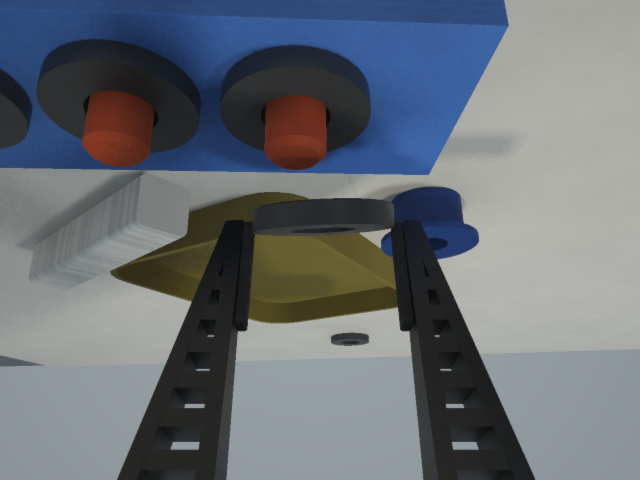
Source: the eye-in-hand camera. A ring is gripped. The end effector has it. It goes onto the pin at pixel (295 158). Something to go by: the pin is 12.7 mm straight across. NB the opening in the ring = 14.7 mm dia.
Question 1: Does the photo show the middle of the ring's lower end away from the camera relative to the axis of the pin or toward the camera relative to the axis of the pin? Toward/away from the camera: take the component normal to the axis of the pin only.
away
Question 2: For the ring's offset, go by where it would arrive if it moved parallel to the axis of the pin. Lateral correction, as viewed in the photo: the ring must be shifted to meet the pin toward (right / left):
Left
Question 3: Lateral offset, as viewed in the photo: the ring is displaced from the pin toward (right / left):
Right
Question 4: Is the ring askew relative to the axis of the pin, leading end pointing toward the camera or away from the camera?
toward
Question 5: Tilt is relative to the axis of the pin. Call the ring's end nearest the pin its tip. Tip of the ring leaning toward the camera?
Yes
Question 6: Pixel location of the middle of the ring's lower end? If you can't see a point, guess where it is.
[322, 207]
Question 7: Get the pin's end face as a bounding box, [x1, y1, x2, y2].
[271, 145, 319, 170]
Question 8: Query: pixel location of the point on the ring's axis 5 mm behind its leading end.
[323, 230]
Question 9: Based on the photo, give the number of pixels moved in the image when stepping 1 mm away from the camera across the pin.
2.5
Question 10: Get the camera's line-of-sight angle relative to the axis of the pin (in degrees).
60°
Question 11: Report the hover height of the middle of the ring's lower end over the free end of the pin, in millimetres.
5.0 mm
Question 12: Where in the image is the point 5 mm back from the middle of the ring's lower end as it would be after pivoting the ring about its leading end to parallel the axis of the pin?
[322, 228]
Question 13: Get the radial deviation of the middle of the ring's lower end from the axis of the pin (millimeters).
14.3 mm
